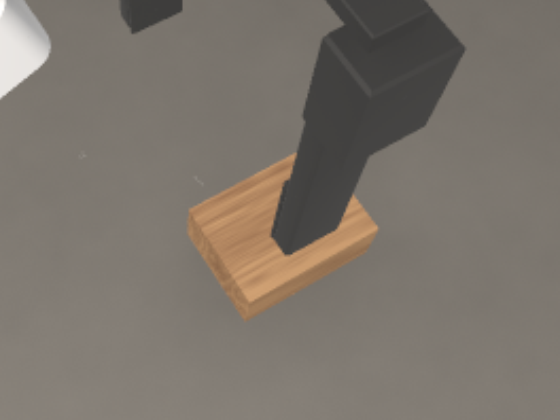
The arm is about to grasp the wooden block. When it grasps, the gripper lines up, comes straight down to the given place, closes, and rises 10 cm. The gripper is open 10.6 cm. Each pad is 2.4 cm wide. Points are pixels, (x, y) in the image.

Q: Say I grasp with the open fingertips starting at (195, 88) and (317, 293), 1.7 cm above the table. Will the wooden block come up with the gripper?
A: Yes.
